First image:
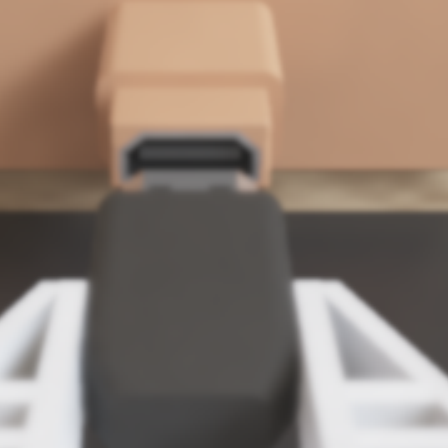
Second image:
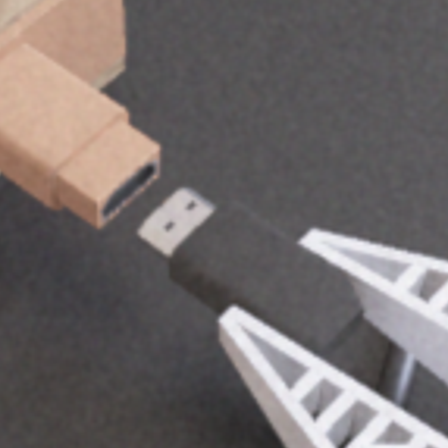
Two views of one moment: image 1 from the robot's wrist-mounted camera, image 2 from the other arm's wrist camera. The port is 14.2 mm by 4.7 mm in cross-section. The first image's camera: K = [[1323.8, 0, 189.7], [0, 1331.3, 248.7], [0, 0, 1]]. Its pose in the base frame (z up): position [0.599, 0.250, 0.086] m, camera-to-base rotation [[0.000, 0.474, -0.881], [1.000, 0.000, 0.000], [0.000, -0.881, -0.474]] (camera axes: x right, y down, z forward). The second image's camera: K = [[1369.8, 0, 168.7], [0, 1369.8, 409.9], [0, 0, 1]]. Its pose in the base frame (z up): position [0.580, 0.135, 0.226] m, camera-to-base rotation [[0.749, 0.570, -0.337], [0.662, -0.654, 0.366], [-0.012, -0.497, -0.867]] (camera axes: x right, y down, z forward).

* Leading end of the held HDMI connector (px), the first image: (190, 189)
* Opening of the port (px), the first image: (190, 156)
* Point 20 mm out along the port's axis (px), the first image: (190, 241)
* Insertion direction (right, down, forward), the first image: [0.00, -0.47, 0.88]
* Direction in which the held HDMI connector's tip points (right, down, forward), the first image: [0.00, -0.48, 0.88]
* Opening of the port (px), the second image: (129, 188)
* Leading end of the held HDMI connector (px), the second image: (162, 211)
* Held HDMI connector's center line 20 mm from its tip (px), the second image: (246, 270)
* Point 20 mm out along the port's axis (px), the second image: (211, 245)
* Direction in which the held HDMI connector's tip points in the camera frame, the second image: [-0.75, -0.57, 0.33]
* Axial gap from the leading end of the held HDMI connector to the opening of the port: 8.3 mm
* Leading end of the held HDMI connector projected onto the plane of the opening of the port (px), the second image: (129, 188)
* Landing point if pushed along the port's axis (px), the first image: (190, 156)
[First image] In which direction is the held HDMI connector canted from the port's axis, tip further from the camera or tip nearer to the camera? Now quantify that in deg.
1° nearer
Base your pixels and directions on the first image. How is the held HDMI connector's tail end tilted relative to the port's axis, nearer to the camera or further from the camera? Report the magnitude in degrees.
1° further
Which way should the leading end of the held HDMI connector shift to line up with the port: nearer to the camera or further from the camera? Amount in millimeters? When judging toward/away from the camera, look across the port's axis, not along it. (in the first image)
0.1 mm nearer
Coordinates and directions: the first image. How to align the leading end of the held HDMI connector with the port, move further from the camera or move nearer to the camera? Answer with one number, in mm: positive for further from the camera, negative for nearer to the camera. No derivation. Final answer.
-0.1
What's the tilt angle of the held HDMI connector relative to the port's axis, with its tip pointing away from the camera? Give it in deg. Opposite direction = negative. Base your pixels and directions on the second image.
-1
